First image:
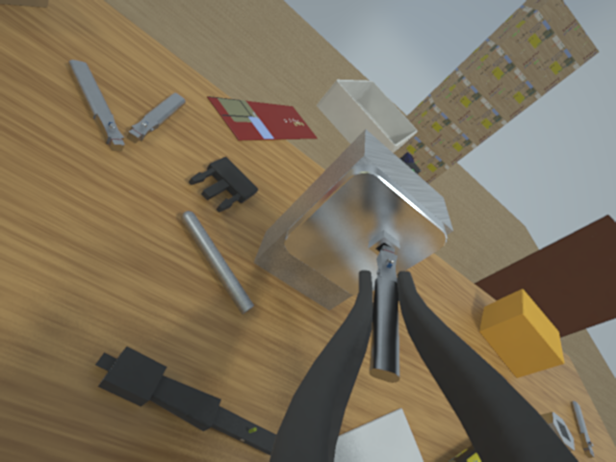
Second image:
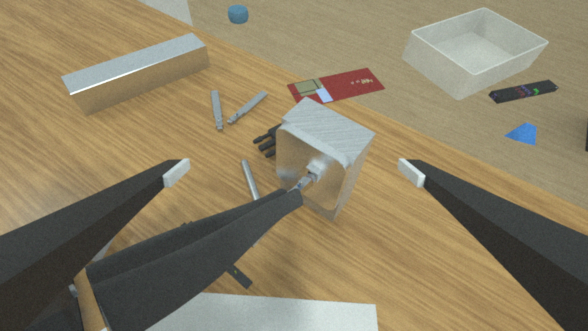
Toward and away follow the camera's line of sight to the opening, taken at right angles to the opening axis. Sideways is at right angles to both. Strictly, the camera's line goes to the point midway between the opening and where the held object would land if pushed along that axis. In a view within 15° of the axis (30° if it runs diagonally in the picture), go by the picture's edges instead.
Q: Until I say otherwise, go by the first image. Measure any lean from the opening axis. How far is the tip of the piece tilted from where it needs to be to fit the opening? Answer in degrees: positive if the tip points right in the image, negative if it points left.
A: +2°
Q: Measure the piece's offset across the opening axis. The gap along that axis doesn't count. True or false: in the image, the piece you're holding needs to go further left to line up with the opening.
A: True
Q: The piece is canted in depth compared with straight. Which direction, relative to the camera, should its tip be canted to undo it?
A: Toward the camera
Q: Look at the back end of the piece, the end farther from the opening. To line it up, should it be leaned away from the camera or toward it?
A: Away
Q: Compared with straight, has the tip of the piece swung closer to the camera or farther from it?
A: farther
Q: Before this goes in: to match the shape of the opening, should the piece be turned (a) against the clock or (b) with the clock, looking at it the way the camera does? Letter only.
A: b
